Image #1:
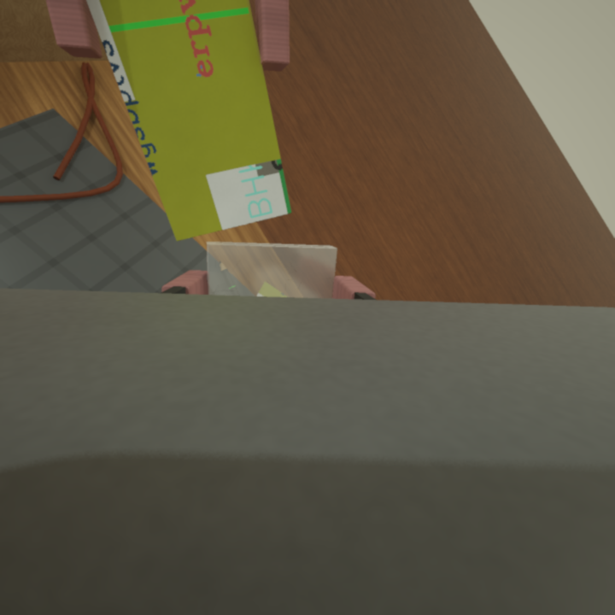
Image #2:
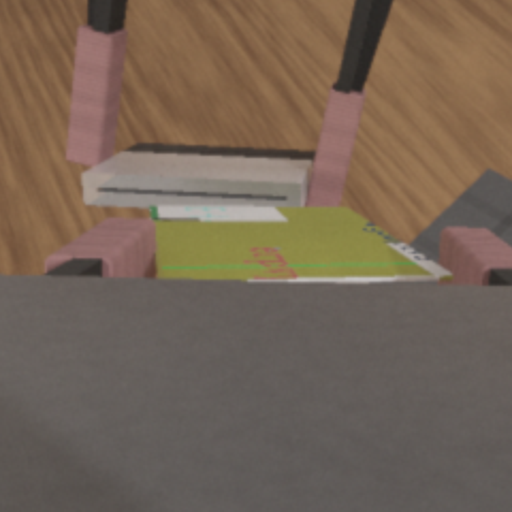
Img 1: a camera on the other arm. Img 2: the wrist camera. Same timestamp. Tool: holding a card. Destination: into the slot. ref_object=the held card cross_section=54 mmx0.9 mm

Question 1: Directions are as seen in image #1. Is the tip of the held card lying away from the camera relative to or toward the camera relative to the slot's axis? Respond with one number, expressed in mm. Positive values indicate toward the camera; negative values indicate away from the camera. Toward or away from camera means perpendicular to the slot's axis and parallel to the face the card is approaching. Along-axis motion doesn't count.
1.3
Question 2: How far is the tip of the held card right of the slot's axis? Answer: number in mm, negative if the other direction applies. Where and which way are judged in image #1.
-18.1
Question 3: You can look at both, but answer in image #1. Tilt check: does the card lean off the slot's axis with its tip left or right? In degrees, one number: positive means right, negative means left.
16
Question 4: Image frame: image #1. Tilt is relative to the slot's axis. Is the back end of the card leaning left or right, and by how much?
Left, 16°
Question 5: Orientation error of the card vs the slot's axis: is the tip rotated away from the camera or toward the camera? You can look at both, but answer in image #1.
Away
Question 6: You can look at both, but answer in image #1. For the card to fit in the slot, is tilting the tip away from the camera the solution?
No
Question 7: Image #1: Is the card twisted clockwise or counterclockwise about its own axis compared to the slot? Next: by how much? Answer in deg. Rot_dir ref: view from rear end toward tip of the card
Clockwise, 1 degree
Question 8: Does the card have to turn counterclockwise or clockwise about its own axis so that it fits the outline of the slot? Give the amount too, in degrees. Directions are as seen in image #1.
Counterclockwise, 1 degree
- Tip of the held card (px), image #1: [235, 226]
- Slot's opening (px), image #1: [274, 245]
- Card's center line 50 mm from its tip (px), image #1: [200, 101]
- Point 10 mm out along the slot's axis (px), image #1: [275, 223]
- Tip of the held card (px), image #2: [250, 207]
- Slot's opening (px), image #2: [191, 194]
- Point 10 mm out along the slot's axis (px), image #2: [183, 202]
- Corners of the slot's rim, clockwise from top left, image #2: [100, 187], [283, 196], [283, 200], [100, 191]
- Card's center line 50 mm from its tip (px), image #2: [280, 242]
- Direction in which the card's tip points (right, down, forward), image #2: [-0.26, -0.26, 0.93]
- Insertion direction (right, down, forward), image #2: [0.03, -0.34, 0.94]
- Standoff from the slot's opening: 7.8 mm
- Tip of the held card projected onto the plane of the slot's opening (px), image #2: [254, 201]
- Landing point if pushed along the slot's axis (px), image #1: [235, 243]
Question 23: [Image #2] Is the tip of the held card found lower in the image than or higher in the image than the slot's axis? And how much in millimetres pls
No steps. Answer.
Lower, 2.0 mm
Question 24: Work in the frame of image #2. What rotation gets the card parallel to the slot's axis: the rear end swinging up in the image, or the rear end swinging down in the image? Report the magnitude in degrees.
Down, 4 degrees
